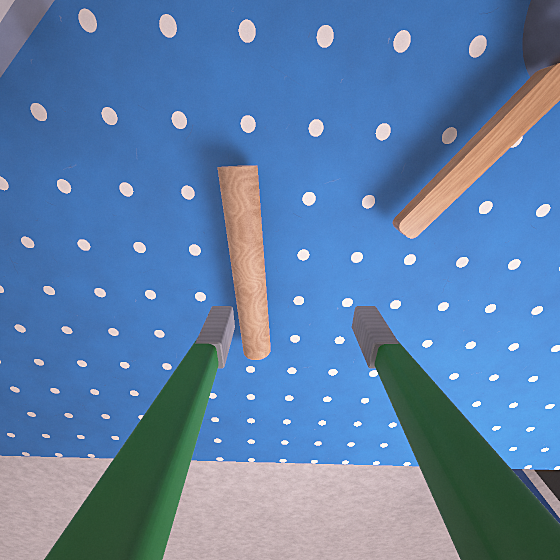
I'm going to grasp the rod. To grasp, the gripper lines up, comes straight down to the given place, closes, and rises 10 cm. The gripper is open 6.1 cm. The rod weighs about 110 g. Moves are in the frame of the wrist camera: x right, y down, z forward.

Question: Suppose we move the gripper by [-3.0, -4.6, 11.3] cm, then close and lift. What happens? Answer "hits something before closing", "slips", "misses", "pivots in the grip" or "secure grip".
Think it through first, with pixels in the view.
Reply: Open fingertips: [225, 253] and [288, 253]
Their height above the table: 2.1 cm
Way in: clear.
The fingers overlap it by 1.3 cm from their tips.
Width at the pads: 3.2 cm
Once gripped, the pads press on it about 15° from head-on.
Weight: about 110 g
Center of mass: [249, 275], 2.6 cm horizontally from the middle of where it's gripped
The pads can hold that.
Answer: secure grip

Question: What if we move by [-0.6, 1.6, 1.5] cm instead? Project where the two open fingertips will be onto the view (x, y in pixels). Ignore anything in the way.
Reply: [229, 340] and [335, 340]

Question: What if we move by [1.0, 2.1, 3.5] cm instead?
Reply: [259, 340] and [352, 340]

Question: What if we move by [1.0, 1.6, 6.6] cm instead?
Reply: [262, 324] and [339, 324]

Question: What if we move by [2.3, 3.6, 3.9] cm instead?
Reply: [279, 361] and [369, 361]
